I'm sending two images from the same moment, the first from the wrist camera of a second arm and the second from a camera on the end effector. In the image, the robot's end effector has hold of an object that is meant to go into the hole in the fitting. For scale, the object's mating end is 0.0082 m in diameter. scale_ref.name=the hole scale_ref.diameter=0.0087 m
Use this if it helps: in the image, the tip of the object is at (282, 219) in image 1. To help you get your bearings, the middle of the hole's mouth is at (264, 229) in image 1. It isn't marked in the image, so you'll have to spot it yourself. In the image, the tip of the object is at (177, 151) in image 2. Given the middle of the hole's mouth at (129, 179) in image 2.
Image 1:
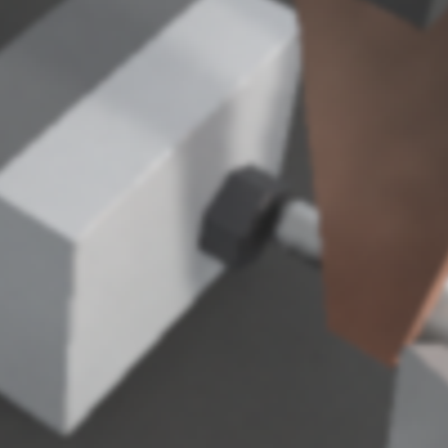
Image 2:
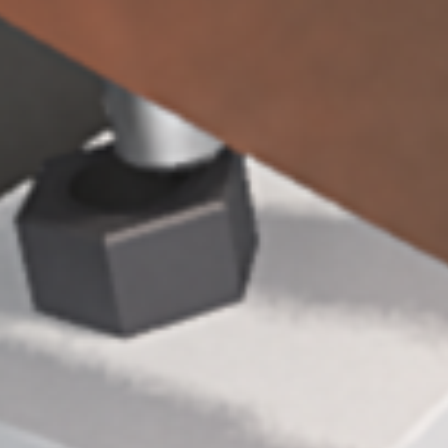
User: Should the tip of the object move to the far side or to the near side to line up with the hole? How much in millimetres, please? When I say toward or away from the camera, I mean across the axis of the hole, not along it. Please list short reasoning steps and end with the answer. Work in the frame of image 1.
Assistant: Image 1: tip at (282, 219), hole at (264, 229)
Image 2: tip at (177, 151), hole at (129, 179)
Let g be the gap along the axis, d the offset away from image 1's camera, and s the offset downward in image 1
s ≈ -2.7 mm
In image 1 it looks 1.7 mm out along the axis: 0.96 g + 0.28 d = 1.7
In image 2 it looks 3.5 mm across the axis (right is positive): -0.99 d + 0.1 s = 3.5
Solving: g = 2.9 mm, d = -3.8 mm
Answer: Far side, 3.8 mm
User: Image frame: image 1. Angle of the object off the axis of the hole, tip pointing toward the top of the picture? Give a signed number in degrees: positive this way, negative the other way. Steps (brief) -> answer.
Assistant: Tip at (282, 219)
20 mm back along its center line: (390, 279)
If it were straight, that would be at (388, 282)
The difference has a component of 3.1 px toward the top of the picture
At about 6.41 px/mm, that's 3.1 / 6.41 = 0.5 mm
Its rear end leans asin(0.5 / 20) = 1° that way, so its tip points toward the bottom of the picture
Answer: -1
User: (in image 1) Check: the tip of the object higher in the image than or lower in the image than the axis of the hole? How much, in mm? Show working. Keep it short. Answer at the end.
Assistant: Tip at (282, 219), hole at (264, 229)
Gap along the axis ≈ 2.9 mm
Pushed straight in, it lands at (266, 211)
Its miss has a component of 16.9 px toward the top of the picture
Scale that way ≈ 6.19 px/mm
Offset = 16.9 / 6.19 = 2.7 mm
Answer: Higher, 2.7 mm
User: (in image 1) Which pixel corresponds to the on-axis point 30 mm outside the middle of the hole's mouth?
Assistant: (421, 322)
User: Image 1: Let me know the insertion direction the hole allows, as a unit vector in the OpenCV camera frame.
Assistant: [-0.79, -0.51, 0.33]
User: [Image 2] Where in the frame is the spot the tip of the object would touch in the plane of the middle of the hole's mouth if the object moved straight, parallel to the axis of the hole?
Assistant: (184, 189)
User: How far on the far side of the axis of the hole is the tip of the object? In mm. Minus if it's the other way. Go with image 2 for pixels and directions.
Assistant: -3.1
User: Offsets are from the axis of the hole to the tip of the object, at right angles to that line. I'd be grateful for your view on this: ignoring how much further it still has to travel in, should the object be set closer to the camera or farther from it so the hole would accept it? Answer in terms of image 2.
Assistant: farther
